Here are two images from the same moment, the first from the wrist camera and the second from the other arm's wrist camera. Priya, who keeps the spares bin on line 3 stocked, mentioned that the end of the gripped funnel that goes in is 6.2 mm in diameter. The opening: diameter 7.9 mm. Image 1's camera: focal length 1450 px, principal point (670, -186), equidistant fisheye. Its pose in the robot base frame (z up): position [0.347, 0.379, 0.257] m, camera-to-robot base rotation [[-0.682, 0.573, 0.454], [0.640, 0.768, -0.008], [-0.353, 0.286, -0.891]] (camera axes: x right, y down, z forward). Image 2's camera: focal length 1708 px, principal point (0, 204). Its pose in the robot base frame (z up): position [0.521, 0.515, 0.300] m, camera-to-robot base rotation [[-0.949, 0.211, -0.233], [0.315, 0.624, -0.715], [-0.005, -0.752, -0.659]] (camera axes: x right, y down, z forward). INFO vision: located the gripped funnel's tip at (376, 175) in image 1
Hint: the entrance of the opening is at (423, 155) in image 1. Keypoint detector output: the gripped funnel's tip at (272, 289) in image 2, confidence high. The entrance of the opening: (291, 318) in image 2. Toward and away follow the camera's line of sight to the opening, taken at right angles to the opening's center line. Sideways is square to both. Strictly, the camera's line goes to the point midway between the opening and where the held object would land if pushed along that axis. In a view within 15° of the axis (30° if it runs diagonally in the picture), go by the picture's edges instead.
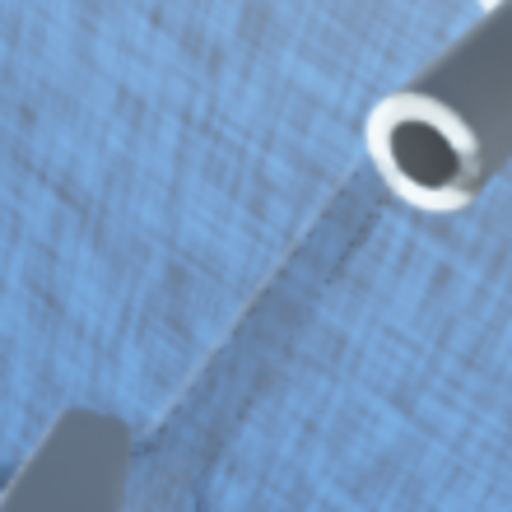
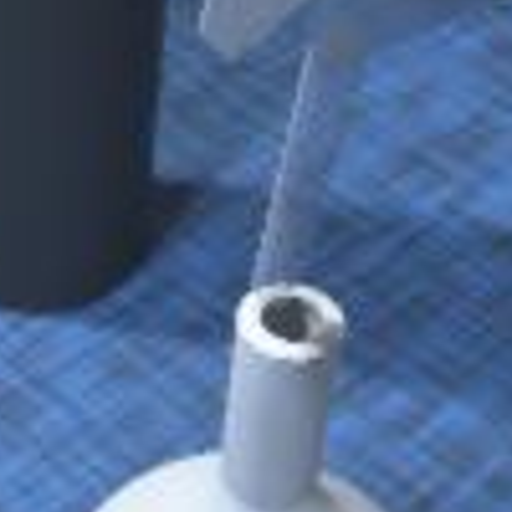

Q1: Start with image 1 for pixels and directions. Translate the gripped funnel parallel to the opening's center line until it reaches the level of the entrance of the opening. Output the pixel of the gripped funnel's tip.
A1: (399, 154)

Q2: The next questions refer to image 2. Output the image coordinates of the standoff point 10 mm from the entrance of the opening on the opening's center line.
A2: (301, 258)

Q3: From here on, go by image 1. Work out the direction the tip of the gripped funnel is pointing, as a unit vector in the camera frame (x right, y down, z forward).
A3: [0.25, -0.38, 0.89]

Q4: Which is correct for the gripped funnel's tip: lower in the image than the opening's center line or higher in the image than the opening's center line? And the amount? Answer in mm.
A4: 1.6 mm higher

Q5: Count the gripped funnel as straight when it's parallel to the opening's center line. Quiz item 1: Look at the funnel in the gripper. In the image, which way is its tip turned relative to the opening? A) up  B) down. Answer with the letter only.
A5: A

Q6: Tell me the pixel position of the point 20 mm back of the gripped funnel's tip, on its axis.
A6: (281, 309)

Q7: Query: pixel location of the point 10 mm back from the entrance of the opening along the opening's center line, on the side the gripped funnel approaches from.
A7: (369, 206)

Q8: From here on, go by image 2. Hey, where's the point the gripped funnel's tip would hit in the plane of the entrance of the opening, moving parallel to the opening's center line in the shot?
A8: (269, 315)

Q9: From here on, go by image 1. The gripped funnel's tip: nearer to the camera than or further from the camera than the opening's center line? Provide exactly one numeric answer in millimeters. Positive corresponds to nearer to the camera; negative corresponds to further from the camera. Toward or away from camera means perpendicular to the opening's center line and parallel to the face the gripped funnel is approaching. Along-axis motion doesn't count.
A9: -2.2

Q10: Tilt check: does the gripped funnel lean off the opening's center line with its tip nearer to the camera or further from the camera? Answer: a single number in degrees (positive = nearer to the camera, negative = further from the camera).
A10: 0

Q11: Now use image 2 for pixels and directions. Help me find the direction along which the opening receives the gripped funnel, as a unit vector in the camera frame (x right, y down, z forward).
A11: [0.01, 0.75, 0.66]

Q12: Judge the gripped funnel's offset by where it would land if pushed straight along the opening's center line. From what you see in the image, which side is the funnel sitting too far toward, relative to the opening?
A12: The left

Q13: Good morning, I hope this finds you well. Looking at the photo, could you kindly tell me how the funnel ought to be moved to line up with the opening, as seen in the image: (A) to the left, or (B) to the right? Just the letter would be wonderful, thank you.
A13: B
